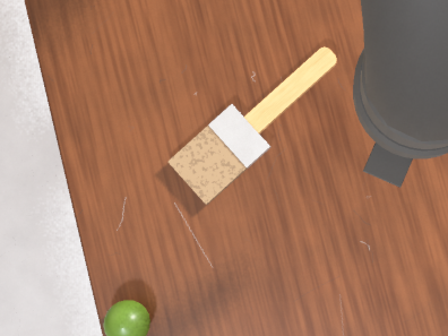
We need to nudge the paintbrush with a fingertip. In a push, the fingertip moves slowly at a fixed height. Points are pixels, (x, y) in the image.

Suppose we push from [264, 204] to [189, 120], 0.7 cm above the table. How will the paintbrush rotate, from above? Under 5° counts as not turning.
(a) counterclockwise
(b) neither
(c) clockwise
c
